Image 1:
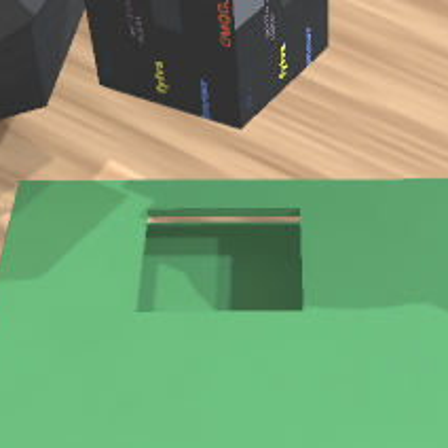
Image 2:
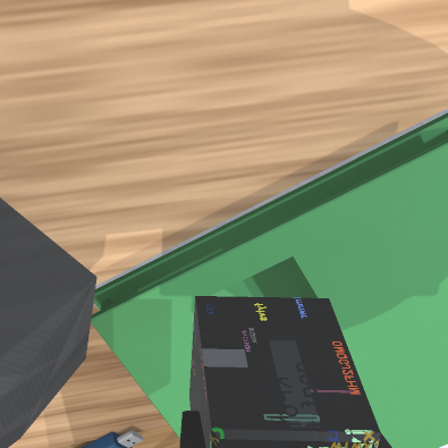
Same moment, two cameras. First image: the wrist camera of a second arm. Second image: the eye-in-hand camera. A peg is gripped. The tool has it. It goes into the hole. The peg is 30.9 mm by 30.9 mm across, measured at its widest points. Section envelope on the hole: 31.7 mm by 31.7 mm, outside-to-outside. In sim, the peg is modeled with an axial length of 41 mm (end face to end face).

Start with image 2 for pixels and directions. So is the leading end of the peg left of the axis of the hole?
Yes
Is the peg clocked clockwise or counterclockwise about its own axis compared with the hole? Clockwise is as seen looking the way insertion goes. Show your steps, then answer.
Across its leading end, its midline runs from x=196, y=344 to x=314, y=346
Matched to the hole, that would run from x=203, y=367 to x=309, y=322
So it's rolled about 31° clockwise
Final answer: Clockwise
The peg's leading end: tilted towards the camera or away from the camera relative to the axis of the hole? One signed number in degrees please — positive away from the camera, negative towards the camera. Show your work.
If it were straight, the peg would be seen about 42° from end-on
It's seen about 43° from end-on
Its rear end leans 43 - 42 = 1° away from the camera, so its leading end points towards the camera
Final answer: -1
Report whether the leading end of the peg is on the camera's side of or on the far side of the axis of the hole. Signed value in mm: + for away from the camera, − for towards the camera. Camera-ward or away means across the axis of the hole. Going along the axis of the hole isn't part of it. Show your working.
Image 2: leading end at x=255, y=345, hole at x=266, y=320
Image 1: leading end at x=215, y=71, hole at x=221, y=257
Let g be the gap along the axis, d the offset away from image 2's camera, and s the offset to the right in image 2
s ≈ -4.6 mm
In image 2 it looks 5.0 mm out along the axis: 0.65 g + 0.76 d + 0.01 s = 5.0
In image 1 it looks 33.8 mm out along the axis: 0.78 g - 0.59 d - 0.18 s = 33.8
Solving: g = 28.7 mm, d = -17.9 mm
Final answer: -17.9
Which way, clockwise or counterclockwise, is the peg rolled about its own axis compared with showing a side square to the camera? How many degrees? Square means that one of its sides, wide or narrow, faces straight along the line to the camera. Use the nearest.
Clockwise, 14 deg
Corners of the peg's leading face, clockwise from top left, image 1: x=109, y=88, x=194, y=19, x=319, y=54, x=240, y=129
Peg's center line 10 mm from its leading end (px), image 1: x=211, y=18
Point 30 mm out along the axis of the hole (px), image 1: x=214, y=119
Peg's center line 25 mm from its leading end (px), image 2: x=273, y=428
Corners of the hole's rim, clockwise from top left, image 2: x=191, y=304, x=292, y=256, x=340, y=334, x=242, y=378
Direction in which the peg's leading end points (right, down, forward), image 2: [0.03, -0.42, 0.91]
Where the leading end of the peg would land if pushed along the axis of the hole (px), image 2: x=236, y=275
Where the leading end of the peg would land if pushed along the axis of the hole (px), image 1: x=222, y=201
